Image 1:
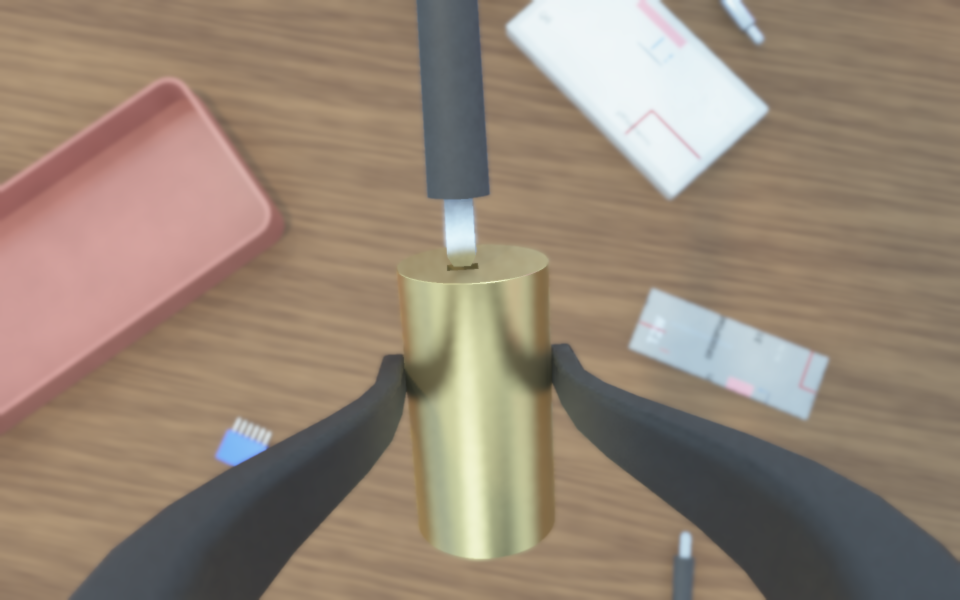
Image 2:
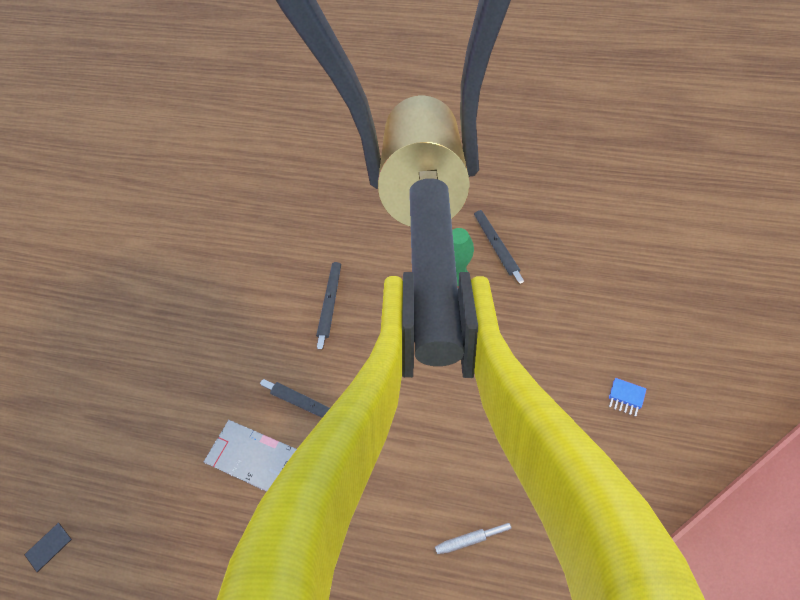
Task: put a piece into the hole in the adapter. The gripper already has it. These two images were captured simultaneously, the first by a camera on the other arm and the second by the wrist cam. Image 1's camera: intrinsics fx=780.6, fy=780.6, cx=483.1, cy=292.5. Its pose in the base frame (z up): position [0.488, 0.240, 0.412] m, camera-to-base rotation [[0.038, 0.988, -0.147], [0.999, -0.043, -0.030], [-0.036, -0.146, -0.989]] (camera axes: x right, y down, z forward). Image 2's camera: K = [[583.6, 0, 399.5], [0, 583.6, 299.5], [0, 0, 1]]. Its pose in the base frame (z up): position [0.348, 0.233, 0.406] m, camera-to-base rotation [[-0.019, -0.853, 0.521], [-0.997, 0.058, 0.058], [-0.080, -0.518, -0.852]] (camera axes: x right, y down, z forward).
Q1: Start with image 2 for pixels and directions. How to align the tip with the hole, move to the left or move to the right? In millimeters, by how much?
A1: 0.1 mm right
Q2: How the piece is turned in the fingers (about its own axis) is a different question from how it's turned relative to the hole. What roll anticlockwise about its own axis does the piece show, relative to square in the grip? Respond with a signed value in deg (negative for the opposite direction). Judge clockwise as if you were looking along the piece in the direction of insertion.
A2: +3
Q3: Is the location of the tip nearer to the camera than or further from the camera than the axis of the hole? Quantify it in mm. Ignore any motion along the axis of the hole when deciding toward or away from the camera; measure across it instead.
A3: 1.1 mm nearer
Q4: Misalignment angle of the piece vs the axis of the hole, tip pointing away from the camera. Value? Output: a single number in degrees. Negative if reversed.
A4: 0
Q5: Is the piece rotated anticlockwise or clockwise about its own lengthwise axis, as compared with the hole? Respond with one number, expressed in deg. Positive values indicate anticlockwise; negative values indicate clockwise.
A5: -5
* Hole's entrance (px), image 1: (462, 266)
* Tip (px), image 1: (462, 264)
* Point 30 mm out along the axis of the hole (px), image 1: (451, 83)
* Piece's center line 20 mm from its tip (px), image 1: (455, 144)
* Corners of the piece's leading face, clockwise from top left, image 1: (454, 263), (471, 262), (470, 266), (453, 266)
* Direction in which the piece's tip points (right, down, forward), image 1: [0.05, 0.96, 0.29]
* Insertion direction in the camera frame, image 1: [0.05, 0.96, 0.29]
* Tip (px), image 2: (427, 174)
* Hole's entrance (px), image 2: (428, 177)
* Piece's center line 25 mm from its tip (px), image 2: (430, 211)
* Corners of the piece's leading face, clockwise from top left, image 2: (422, 171), (432, 170), (433, 177), (423, 177)
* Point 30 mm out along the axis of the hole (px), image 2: (431, 223)
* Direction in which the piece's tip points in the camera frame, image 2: [0.02, -0.55, 0.84]
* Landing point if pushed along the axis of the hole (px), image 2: (427, 173)
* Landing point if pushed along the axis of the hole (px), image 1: (462, 268)
